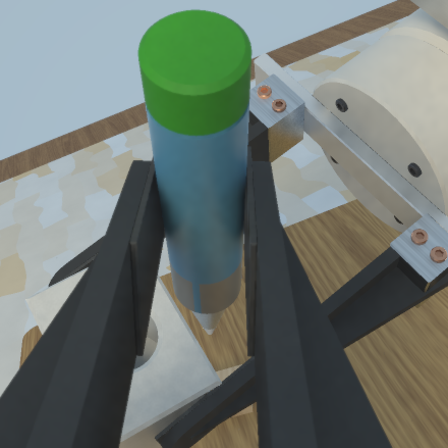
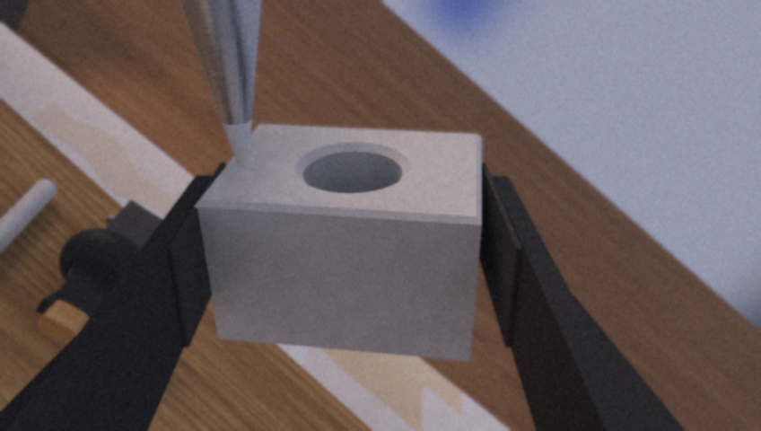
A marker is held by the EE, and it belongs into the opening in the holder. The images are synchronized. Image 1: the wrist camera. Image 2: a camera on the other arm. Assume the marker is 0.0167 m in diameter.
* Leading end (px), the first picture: [209, 331]
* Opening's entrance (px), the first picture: [122, 336]
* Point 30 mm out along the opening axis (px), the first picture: [108, 295]
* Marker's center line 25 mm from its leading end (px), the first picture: [208, 296]
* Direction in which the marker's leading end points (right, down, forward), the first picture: [-0.01, 0.51, 0.86]
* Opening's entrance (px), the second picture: [352, 165]
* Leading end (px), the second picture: [242, 165]
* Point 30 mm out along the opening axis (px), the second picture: [347, 18]
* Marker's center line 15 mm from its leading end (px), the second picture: [231, 81]
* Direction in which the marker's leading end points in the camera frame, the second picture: [0.01, 0.86, 0.51]
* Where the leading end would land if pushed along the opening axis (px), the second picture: [249, 213]
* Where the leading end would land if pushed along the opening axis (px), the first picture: [210, 343]

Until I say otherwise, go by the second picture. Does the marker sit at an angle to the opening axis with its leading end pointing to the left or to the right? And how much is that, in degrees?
0.0 deg

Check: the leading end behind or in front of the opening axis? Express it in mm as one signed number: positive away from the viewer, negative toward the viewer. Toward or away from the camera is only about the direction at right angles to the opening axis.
-16

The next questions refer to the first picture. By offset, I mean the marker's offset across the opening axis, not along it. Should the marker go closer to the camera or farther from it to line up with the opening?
Farther

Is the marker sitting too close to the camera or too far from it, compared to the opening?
Too close

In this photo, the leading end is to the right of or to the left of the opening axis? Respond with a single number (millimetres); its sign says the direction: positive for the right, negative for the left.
25

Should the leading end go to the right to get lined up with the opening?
No
